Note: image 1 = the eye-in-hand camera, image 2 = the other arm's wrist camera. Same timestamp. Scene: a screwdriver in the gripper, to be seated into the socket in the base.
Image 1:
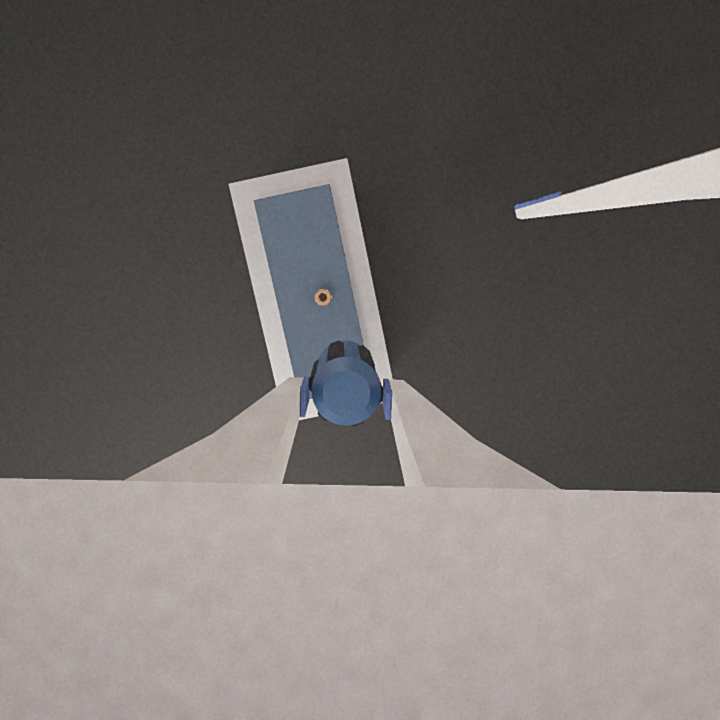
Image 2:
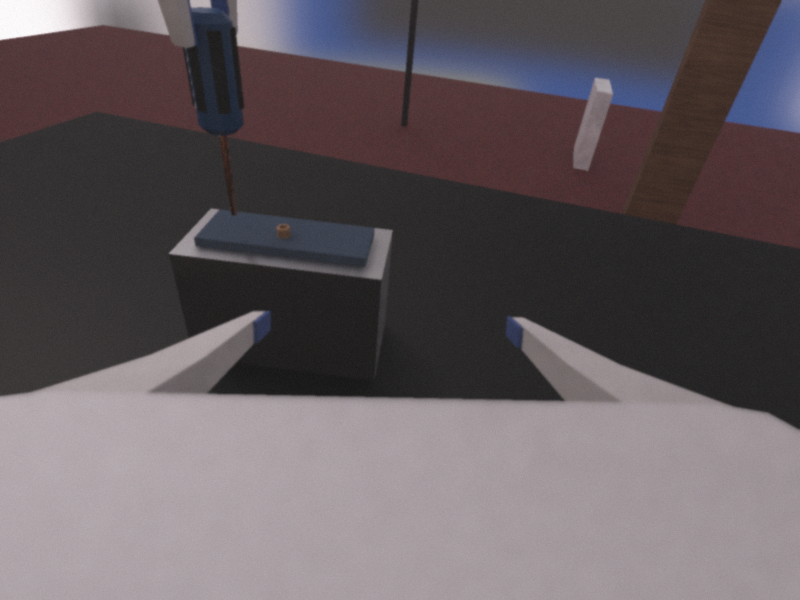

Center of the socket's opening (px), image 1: (322, 297)
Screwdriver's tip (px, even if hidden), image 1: (344, 351)
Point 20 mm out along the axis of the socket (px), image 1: (319, 300)
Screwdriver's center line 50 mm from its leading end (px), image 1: (345, 372)
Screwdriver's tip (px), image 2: (234, 214)
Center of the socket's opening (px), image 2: (283, 226)
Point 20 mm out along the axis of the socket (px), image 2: (280, 188)
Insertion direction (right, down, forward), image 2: [-0.08, 0.80, 0.60]
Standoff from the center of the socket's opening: 5.8 mm
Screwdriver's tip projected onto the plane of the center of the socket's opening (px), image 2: (235, 225)
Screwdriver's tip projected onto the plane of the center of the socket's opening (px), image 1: (344, 349)

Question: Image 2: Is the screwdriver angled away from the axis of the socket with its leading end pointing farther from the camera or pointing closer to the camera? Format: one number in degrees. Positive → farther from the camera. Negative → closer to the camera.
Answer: +1

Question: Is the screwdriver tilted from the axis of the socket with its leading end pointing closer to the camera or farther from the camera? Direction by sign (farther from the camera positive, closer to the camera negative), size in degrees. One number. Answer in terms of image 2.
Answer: +1

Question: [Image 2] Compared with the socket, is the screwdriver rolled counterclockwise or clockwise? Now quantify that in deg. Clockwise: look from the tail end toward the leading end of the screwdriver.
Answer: Can't tell exactly from this view: somewhere between 11° clockwise and 19° counterclockwise. A closer look or another angle would help.

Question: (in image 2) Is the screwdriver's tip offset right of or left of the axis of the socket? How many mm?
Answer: Left, 22.0 mm

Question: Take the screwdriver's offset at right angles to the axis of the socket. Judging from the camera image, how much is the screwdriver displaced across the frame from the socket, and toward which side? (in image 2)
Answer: 22.0 mm toward the left

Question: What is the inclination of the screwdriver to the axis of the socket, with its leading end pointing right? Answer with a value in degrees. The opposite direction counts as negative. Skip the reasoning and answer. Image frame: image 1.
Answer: -1
